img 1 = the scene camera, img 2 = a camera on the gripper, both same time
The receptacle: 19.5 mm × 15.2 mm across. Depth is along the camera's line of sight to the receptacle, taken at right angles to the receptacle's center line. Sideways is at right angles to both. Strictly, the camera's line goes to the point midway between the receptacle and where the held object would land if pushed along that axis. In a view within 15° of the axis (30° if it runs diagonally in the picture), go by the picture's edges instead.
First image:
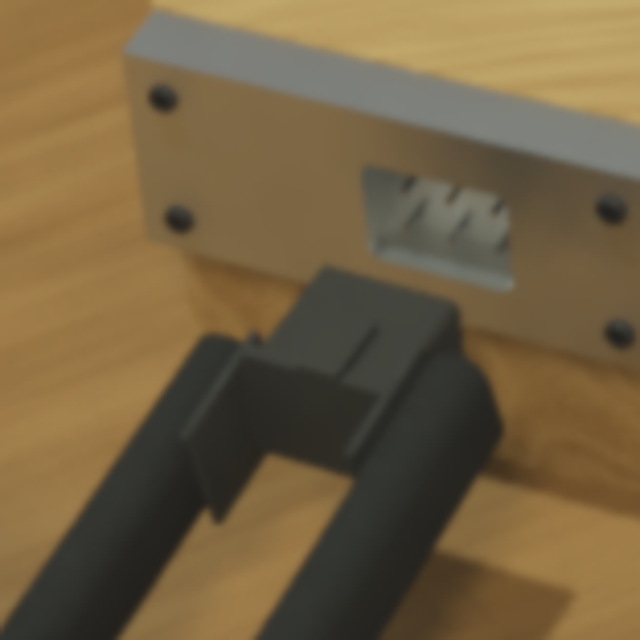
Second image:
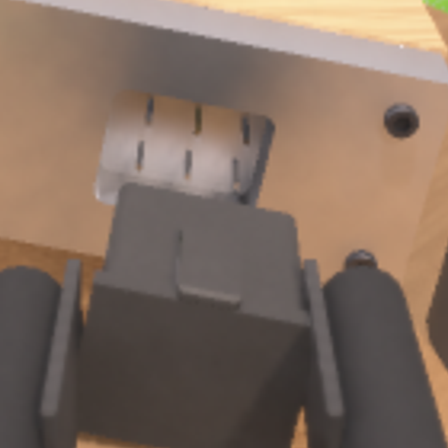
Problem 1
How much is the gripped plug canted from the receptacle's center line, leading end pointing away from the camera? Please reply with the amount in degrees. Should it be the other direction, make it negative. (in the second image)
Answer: 1

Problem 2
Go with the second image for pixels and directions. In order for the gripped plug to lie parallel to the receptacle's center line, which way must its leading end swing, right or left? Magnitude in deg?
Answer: Left, 1°

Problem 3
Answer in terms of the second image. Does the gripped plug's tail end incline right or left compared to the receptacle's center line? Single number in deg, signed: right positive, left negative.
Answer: -1

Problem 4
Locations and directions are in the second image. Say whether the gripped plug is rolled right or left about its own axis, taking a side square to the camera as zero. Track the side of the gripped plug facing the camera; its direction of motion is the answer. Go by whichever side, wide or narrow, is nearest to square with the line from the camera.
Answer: Right

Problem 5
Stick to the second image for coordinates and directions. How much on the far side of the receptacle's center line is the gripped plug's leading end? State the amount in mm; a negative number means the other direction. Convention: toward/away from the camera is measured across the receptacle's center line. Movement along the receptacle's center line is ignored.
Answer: 2.1

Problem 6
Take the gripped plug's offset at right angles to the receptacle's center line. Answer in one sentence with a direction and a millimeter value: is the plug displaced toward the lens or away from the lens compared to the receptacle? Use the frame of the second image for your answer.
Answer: It is displaced 2.1 mm away from the lens.

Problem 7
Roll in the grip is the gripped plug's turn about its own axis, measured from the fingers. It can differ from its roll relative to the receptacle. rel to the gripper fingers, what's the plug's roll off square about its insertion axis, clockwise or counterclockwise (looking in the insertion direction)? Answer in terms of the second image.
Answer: clockwise

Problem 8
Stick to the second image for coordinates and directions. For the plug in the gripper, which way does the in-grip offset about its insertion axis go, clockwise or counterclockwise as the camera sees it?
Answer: clockwise
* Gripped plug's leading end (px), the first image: (394, 327)
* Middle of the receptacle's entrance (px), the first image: (436, 228)
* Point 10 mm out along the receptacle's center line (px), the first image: (401, 279)
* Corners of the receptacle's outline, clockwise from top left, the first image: (359, 162), (505, 198), (513, 293), (368, 256)
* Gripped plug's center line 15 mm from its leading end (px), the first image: (337, 404)
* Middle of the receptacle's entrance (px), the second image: (183, 160)
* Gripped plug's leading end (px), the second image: (196, 257)
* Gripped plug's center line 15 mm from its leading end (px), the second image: (191, 351)
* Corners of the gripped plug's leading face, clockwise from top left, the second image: (120, 178), (299, 214), (269, 335), (95, 300)
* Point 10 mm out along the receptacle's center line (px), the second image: (182, 206)
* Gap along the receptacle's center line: 16.3 mm
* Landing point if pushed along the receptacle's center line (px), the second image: (196, 176)
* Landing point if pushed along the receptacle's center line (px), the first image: (451, 242)

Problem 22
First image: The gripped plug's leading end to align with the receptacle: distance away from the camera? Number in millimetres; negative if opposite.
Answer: -0.6

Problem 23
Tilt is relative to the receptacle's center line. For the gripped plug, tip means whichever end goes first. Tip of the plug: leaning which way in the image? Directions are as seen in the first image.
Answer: Right
